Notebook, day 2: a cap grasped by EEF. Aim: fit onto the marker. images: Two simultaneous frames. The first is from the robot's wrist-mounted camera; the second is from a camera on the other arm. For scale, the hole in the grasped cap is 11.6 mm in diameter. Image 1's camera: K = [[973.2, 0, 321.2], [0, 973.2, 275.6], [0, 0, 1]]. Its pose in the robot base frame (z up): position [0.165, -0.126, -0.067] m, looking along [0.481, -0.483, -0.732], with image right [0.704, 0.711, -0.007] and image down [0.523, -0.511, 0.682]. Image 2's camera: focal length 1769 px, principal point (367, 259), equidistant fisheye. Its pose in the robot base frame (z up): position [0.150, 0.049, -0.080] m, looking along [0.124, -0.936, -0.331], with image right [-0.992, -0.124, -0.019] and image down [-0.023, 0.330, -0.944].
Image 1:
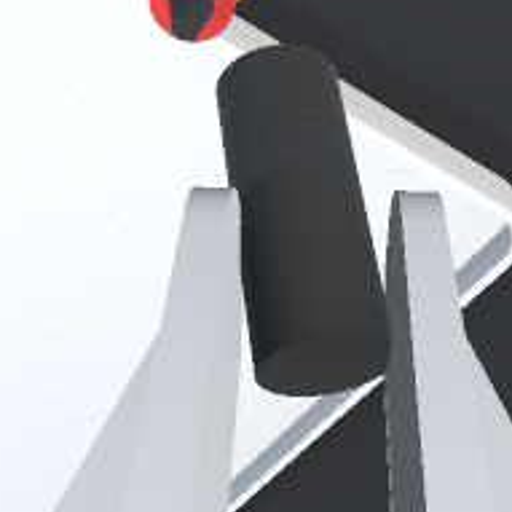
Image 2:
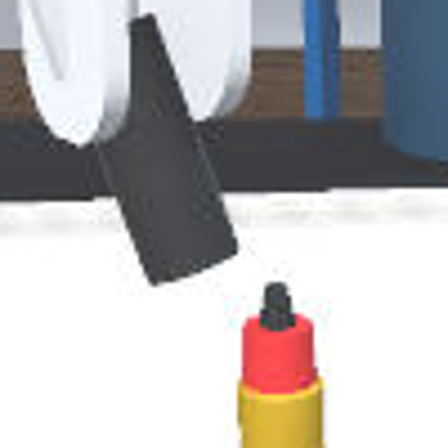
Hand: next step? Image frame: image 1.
Swing the cap's back end 12.6° left and 16.0° towards the camera, pivoting on its leading end. Move the cap 10.7 mm left and 2.8 mm towards the camera. Then push it straight on.
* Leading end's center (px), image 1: (276, 85)
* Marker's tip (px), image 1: (185, 28)
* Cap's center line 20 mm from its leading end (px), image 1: (303, 238)
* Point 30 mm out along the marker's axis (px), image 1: (148, 199)
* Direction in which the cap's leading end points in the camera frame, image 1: [-0.16, -0.86, 0.48]
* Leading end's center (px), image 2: (194, 267)
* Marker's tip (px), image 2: (276, 286)
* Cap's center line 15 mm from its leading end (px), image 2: (155, 164)
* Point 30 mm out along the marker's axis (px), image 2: (268, 72)
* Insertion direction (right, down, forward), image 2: [0.02, 0.94, 0.33]
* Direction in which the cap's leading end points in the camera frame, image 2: [0.33, 0.93, 0.18]
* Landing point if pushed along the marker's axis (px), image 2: (196, 293)
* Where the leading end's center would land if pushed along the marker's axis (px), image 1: (277, 67)
